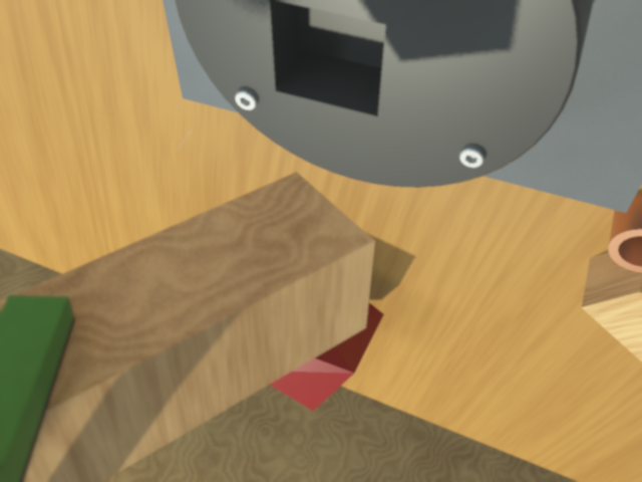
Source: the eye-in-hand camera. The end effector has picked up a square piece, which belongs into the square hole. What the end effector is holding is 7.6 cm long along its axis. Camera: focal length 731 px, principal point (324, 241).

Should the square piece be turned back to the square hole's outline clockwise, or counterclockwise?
clockwise

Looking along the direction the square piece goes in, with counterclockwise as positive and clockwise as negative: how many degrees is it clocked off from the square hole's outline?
5°

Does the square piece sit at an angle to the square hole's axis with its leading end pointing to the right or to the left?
Right

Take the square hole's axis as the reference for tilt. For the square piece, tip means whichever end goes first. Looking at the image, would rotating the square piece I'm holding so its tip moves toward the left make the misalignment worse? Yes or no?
No
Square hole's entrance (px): (326, 60)
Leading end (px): (331, 250)
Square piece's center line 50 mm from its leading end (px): (89, 373)
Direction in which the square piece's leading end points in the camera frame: [0.80, -0.40, 0.45]
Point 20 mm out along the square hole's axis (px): (295, 117)
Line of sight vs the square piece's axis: 63°
